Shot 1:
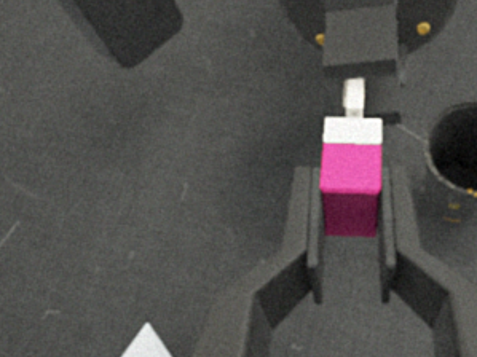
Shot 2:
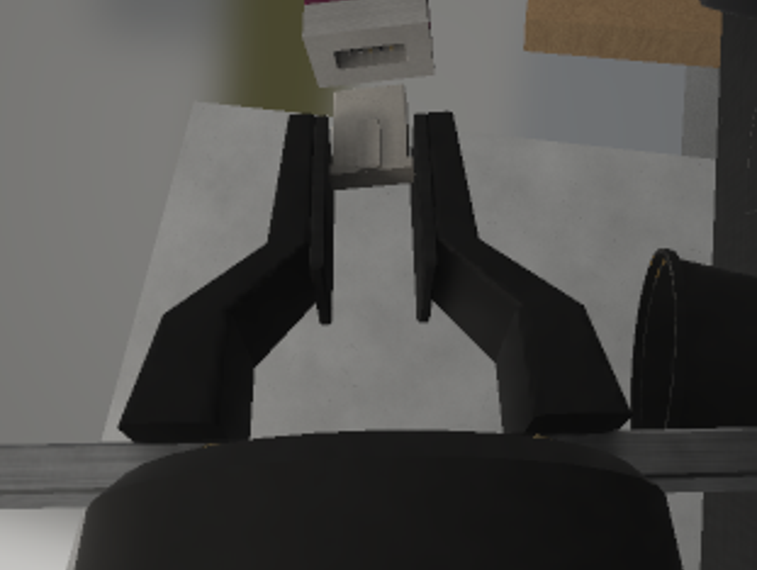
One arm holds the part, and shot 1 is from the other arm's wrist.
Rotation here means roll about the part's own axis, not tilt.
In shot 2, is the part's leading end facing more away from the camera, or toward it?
away
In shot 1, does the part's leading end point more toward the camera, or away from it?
toward
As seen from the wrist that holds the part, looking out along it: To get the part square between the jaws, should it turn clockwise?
yes
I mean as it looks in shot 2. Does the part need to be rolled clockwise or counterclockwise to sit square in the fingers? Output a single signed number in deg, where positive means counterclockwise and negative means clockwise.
-8.3
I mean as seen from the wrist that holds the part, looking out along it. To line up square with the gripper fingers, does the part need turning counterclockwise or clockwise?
clockwise
